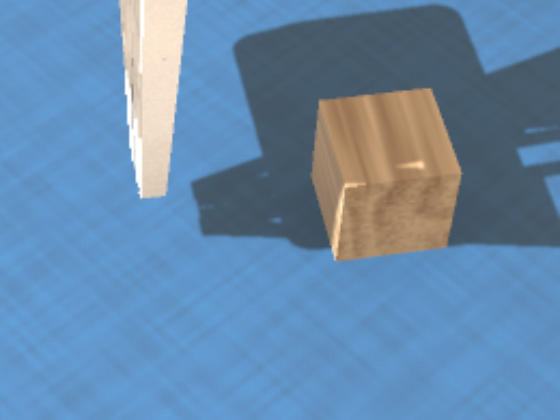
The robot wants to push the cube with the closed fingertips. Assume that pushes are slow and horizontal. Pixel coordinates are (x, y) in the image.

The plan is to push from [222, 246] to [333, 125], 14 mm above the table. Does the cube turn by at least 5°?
Yes.
